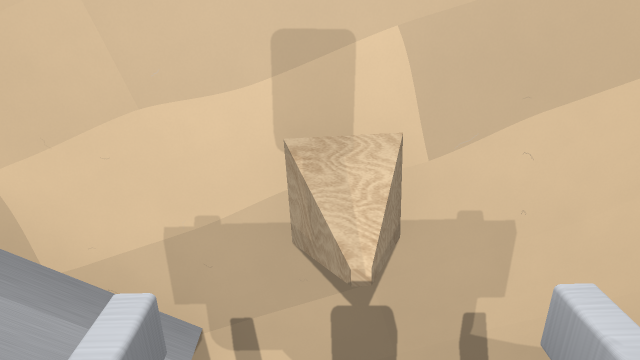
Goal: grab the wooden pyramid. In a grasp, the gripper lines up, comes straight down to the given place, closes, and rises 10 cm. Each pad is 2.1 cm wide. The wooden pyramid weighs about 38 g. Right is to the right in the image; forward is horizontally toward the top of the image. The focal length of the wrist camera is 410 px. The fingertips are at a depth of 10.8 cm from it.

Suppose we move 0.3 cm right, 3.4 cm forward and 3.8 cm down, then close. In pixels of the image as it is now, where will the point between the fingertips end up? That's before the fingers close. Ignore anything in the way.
(355, 151)

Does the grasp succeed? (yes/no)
no

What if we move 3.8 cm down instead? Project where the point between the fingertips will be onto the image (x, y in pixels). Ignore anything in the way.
(344, 245)
